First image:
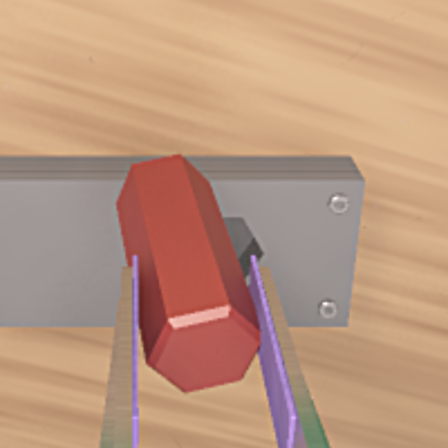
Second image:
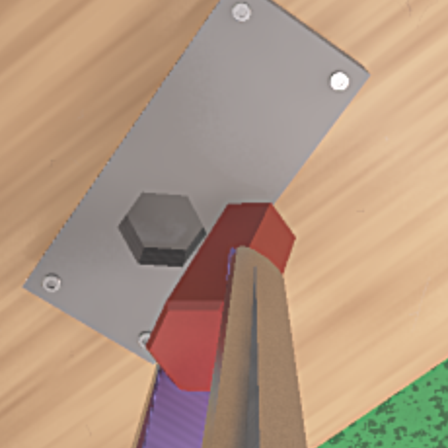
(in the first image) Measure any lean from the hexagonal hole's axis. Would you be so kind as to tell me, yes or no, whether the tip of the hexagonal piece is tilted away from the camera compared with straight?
No
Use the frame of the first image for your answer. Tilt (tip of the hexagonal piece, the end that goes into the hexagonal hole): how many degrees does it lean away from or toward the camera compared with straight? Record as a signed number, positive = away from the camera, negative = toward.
-10°
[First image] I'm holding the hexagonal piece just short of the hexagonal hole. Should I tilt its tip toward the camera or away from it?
Away from the camera.
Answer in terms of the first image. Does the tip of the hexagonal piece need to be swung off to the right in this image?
Yes.
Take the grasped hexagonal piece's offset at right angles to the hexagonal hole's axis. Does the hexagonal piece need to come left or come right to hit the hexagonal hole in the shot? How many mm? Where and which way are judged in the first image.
Right, 10.4 mm
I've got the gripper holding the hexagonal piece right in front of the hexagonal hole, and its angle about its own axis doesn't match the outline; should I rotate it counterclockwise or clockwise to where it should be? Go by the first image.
Rotate it 11° clockwise.
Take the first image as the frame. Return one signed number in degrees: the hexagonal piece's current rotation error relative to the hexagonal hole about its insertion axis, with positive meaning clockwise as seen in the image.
-11
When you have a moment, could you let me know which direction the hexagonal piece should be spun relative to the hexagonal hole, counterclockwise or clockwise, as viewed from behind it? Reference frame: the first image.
Clockwise
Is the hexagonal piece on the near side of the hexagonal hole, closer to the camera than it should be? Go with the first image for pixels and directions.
Yes
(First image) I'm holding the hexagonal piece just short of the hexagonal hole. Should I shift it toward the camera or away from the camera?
I should shift it away from the camera.
